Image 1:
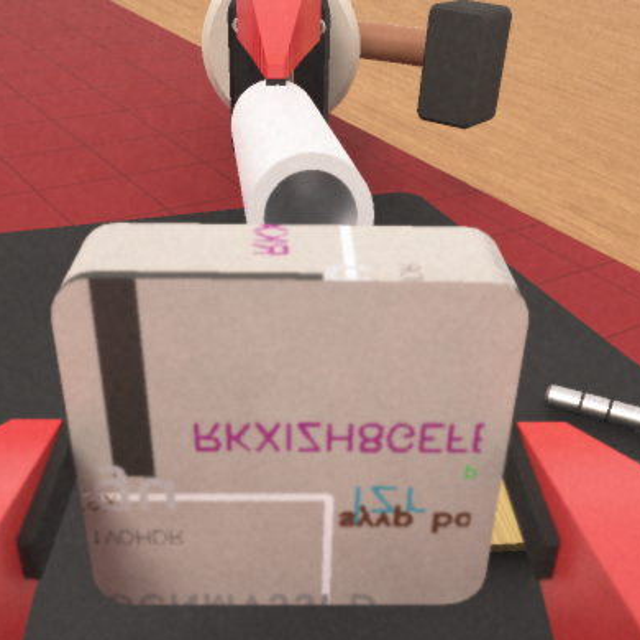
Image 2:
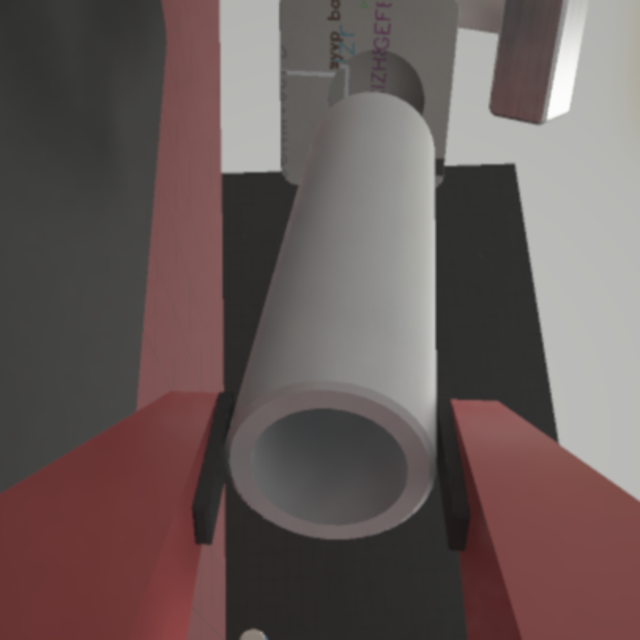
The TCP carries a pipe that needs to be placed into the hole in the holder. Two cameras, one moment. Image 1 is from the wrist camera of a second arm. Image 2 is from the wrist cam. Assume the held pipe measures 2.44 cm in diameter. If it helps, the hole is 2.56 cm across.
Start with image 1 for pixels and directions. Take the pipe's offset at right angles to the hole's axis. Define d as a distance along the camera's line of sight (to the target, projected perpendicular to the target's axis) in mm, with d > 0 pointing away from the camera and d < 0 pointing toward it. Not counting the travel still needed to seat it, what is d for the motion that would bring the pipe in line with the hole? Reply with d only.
-2.6
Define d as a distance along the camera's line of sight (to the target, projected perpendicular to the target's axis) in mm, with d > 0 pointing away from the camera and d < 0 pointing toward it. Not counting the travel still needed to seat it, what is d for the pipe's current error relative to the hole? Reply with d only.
2.6
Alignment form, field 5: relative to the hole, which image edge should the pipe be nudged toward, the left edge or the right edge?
Left edge
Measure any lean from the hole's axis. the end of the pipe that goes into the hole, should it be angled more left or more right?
left
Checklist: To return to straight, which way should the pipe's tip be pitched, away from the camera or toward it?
The tip should be pitched 4° away from the camera.
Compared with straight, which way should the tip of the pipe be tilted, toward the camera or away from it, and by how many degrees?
Away from the camera, 4°
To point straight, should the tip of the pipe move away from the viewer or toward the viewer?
away
